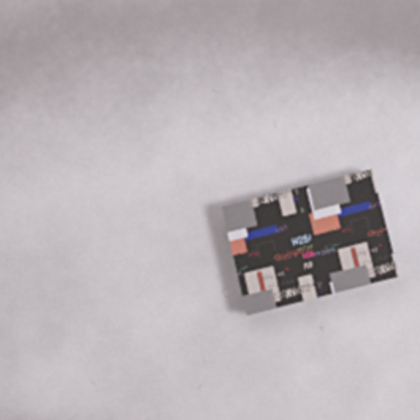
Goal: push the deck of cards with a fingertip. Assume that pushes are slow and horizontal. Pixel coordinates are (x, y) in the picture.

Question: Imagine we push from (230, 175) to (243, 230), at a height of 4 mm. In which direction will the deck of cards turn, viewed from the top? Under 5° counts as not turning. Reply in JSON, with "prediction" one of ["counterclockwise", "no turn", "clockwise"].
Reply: {"prediction": "counterclockwise"}
